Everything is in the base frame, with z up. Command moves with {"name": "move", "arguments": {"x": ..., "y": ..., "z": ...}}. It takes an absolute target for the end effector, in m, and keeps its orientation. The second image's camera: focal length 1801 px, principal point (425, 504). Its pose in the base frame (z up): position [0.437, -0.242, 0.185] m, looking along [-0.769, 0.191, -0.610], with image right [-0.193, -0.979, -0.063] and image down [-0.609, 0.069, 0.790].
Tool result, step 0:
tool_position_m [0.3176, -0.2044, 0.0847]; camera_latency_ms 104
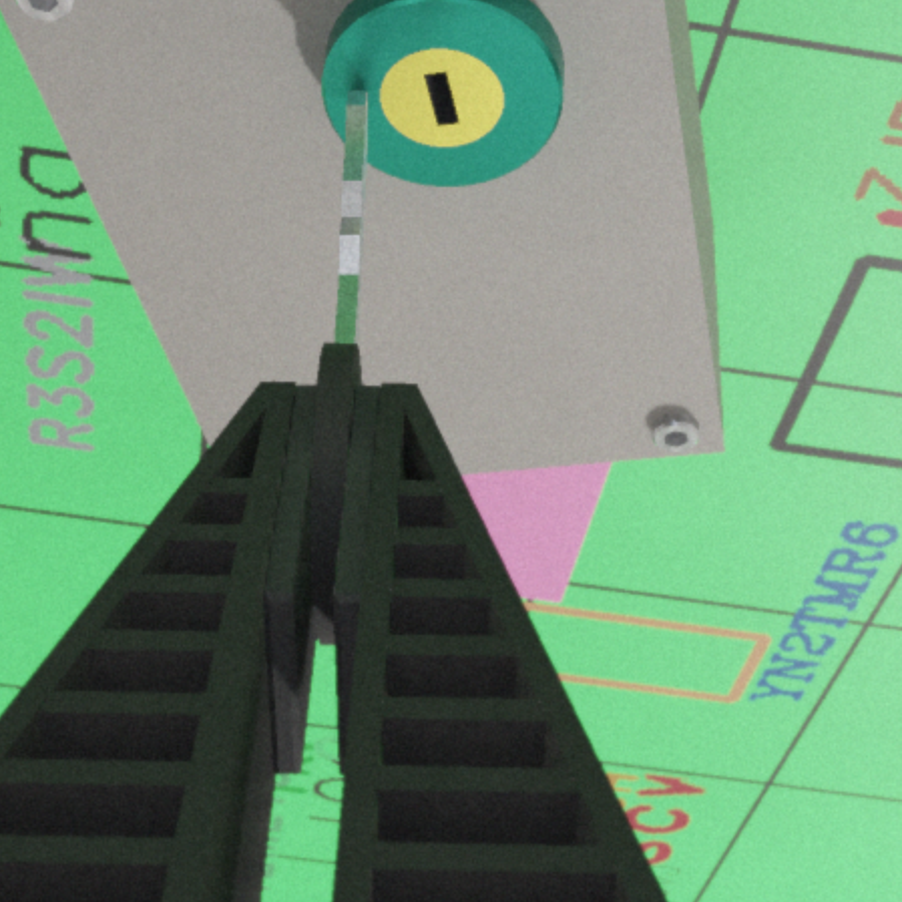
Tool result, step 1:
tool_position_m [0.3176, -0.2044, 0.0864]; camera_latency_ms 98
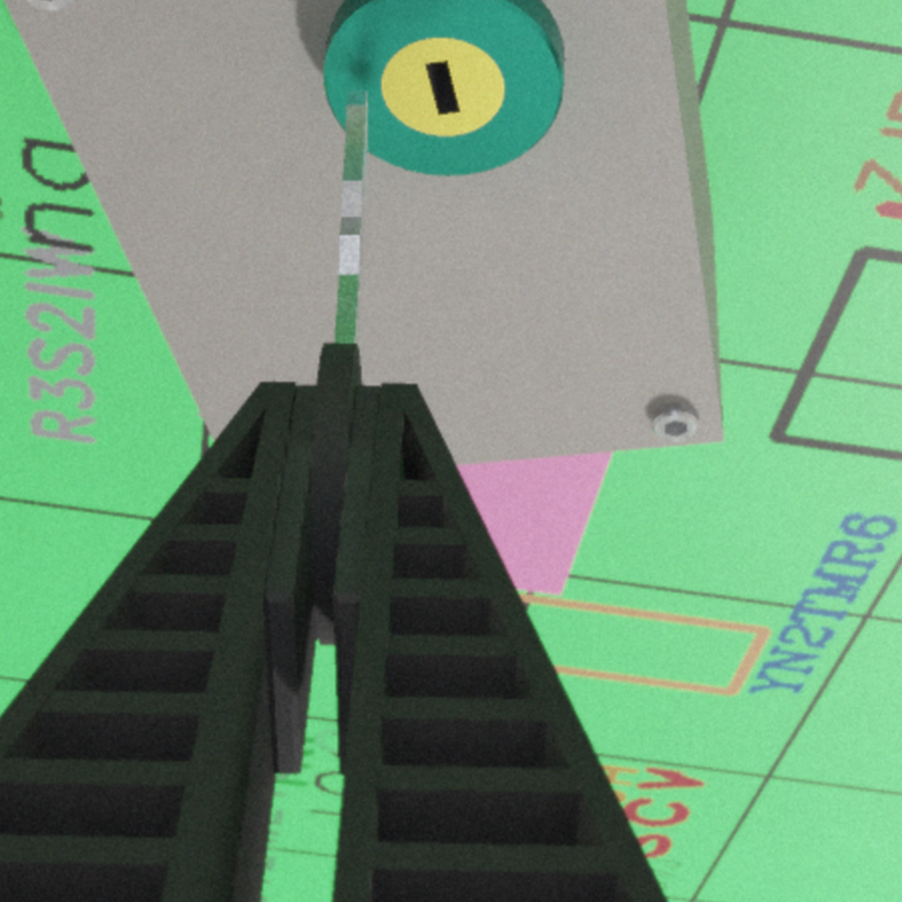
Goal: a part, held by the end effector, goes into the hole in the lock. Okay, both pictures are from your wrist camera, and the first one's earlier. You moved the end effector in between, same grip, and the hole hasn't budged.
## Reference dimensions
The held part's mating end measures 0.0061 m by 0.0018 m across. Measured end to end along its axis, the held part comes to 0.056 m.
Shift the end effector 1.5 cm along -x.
{"name": "move", "arguments": {"x": 0.3026, "y": -0.2044, "z": 0.0864}}
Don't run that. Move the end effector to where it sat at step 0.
{"name": "move", "arguments": {"x": 0.3176, "y": -0.2044, "z": 0.0847}}
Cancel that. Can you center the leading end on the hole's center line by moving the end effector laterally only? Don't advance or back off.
{"name": "move", "arguments": {"x": 0.3158, "y": -0.2124, "z": 0.0864}}
